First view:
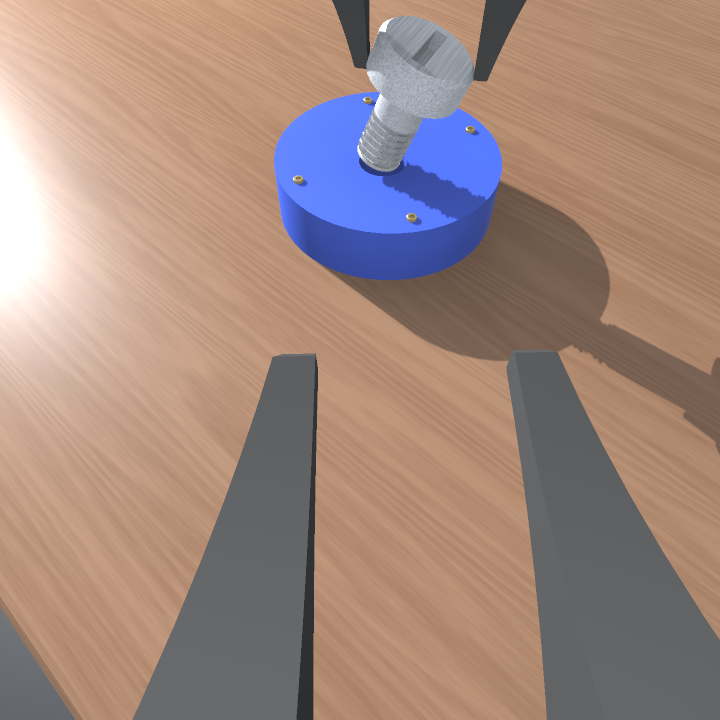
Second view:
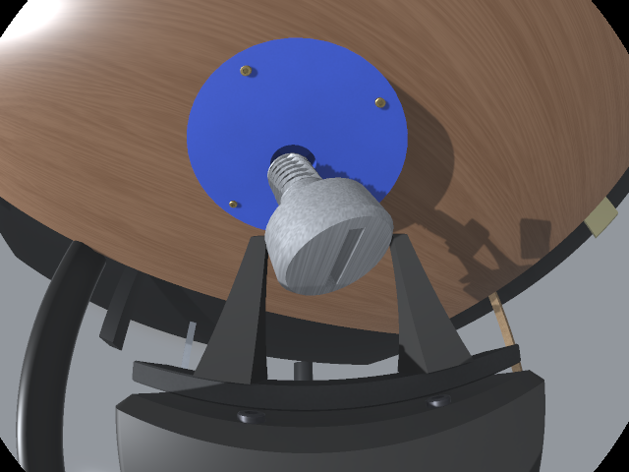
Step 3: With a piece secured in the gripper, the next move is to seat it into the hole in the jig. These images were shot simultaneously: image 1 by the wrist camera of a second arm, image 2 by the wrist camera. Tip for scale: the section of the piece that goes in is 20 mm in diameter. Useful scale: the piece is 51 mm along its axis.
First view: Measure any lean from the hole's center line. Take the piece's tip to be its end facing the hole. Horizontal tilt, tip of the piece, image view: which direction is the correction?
Right
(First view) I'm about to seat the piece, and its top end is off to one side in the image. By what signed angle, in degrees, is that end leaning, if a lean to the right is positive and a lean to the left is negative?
20°
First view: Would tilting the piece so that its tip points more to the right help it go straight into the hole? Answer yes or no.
yes
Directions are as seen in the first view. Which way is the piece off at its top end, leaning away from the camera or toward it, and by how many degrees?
Toward the camera, 4°
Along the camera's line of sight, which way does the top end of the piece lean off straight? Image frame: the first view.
Toward the camera
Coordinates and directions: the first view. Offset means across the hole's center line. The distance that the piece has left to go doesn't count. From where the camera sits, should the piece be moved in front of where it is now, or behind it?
behind
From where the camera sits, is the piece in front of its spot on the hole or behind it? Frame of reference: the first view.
in front
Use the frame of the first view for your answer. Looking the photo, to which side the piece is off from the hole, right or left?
Left
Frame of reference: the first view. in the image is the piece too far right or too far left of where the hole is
too far left
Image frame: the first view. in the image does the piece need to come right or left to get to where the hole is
right
